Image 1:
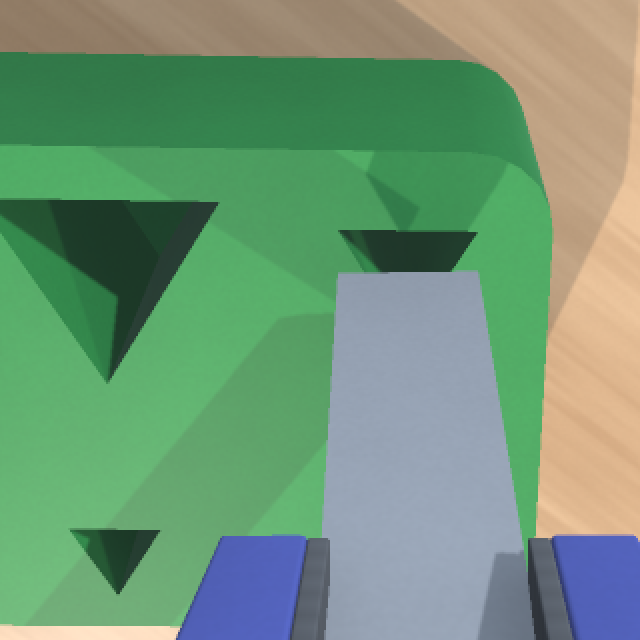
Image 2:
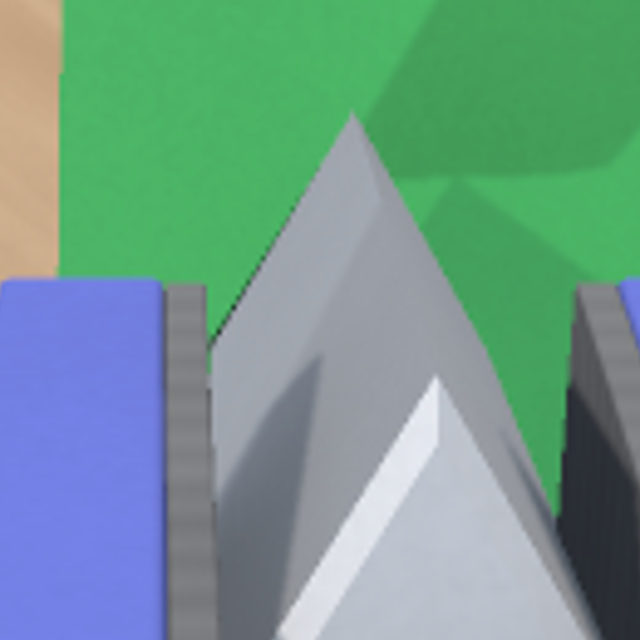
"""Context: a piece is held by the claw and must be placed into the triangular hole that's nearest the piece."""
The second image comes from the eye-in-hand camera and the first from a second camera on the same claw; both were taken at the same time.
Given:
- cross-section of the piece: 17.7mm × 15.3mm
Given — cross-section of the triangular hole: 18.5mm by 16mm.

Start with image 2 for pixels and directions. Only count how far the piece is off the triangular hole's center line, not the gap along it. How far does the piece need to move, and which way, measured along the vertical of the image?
1.7 mm toward the bottom

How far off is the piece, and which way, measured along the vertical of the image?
1.7 mm toward the top

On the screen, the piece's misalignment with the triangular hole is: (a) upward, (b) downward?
(a) upward
